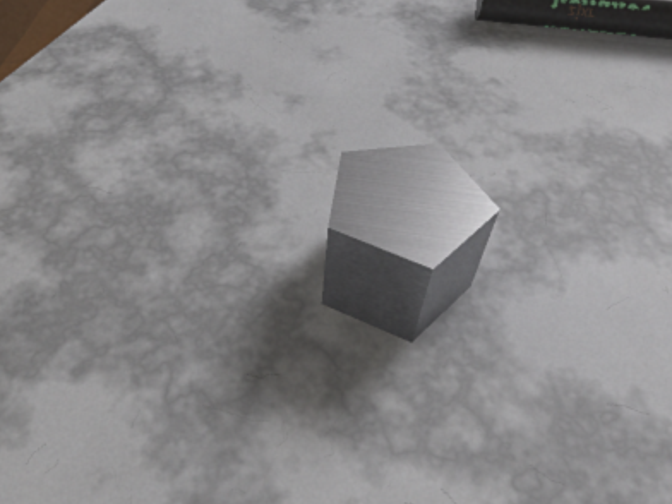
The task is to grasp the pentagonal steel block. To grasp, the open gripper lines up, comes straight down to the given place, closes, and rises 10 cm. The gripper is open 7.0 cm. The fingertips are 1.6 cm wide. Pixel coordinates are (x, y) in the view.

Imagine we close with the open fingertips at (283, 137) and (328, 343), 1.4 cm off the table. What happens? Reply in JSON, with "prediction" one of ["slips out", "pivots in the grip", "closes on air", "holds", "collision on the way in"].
{"prediction": "slips out"}
